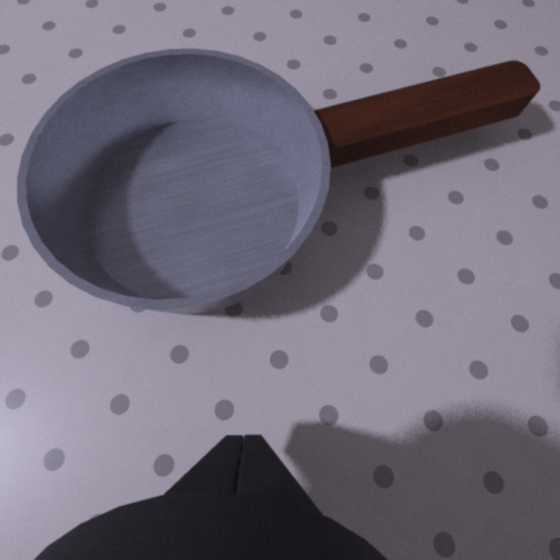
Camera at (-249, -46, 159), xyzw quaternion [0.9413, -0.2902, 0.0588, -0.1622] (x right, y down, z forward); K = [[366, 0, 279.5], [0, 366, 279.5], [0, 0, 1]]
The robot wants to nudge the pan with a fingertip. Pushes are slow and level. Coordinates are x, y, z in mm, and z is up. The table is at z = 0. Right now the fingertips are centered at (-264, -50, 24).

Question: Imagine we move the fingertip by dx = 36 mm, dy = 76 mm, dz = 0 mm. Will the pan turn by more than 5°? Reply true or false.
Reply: false
